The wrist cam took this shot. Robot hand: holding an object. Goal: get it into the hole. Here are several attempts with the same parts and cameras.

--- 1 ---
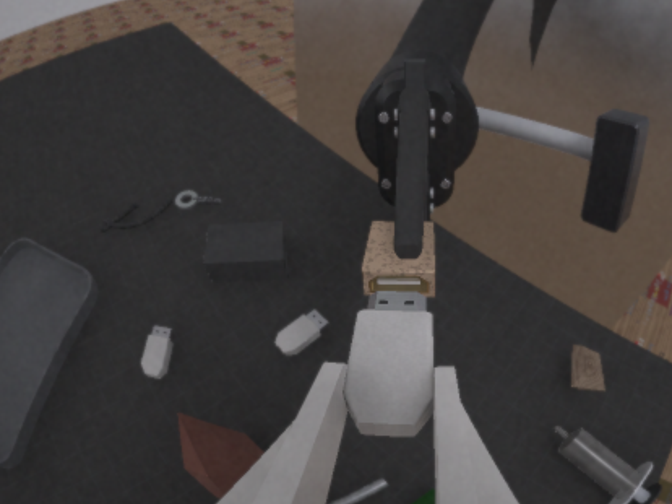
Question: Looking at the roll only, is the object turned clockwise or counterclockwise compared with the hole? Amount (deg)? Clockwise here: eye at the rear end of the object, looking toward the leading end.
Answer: 0°
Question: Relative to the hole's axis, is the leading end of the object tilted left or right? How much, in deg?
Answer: 0°
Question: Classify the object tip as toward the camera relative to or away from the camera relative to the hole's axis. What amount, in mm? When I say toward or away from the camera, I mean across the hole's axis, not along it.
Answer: 0.0 mm
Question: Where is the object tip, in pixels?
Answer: [397, 297]

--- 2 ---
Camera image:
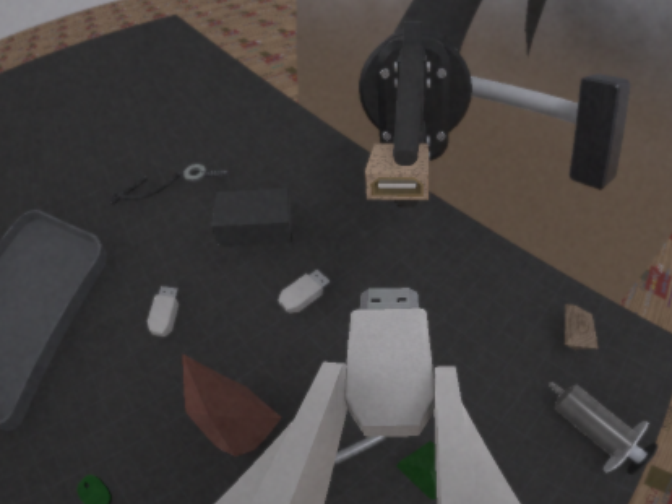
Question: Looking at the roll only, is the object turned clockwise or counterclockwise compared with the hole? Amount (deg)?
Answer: 0°
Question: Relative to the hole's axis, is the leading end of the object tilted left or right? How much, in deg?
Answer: 5° left
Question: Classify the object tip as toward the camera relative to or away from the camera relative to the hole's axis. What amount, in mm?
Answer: 14.9 mm away
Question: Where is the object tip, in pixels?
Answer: [389, 294]

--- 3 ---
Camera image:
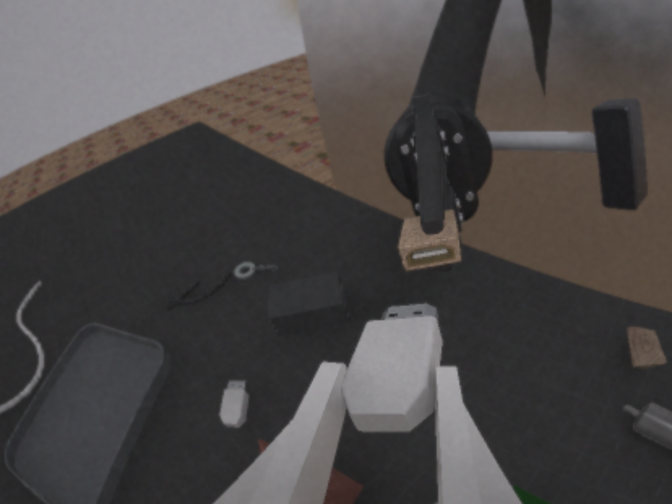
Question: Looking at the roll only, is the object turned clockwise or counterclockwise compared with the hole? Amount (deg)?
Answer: 1° clockwise
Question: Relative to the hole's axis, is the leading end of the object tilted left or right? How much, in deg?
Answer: 4° right
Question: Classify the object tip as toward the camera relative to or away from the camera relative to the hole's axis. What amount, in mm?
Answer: 1.6 mm away
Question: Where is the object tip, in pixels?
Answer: [409, 311]

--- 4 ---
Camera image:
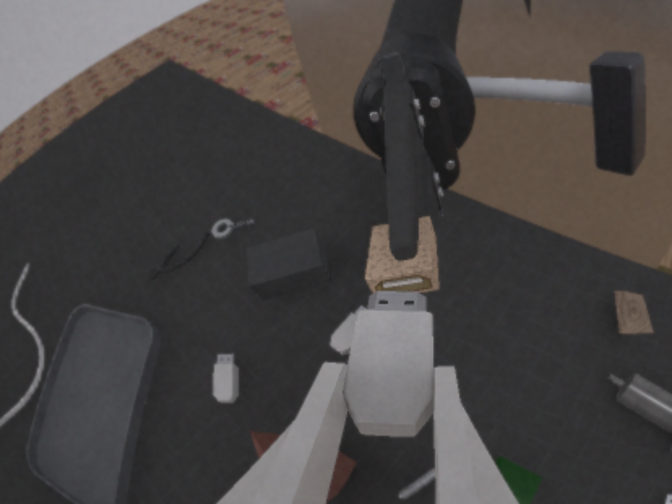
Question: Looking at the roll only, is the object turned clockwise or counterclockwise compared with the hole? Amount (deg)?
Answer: 14° clockwise
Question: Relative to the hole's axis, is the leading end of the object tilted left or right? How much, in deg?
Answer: 1° right
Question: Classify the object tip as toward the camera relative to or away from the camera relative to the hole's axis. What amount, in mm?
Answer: 5.2 mm toward
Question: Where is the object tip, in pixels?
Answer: [397, 297]

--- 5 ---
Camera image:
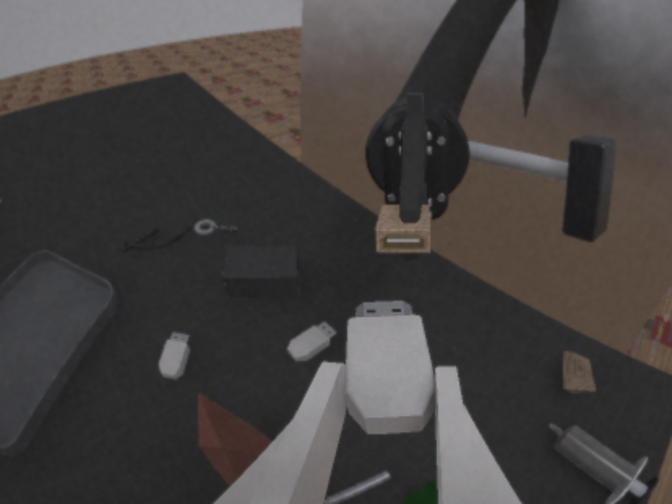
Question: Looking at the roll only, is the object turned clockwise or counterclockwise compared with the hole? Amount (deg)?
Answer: 1° clockwise
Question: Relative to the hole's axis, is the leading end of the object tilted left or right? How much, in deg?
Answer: 8° left
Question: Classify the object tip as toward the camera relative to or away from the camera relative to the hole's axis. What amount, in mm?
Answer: 0.6 mm away
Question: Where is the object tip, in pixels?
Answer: [383, 307]

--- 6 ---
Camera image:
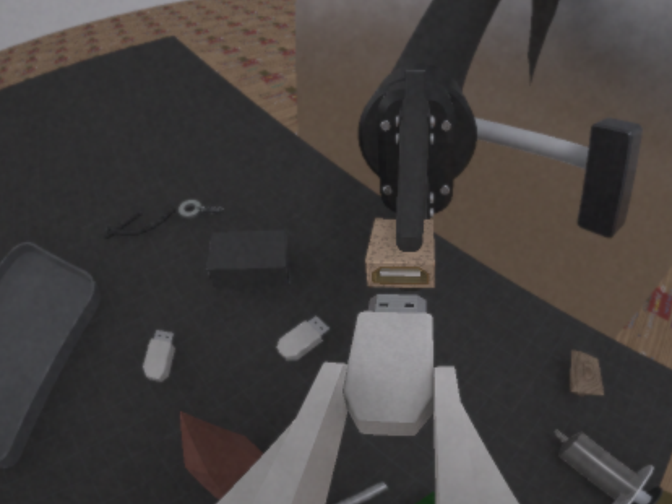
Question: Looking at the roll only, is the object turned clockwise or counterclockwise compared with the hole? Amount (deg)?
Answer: 0°
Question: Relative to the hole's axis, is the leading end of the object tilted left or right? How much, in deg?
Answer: 0°
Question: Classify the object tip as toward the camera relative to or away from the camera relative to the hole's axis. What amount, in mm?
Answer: 0.0 mm
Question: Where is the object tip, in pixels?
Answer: [397, 300]
